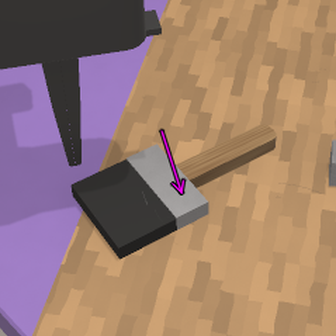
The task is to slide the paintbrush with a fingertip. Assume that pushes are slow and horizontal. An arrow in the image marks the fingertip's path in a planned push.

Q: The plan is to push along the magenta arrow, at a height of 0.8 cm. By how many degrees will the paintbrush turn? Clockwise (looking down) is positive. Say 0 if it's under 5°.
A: 15

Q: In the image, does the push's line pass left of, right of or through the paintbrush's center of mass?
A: Right of it

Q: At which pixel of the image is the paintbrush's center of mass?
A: (167, 185)

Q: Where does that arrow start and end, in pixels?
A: From (161, 130) to (181, 192)
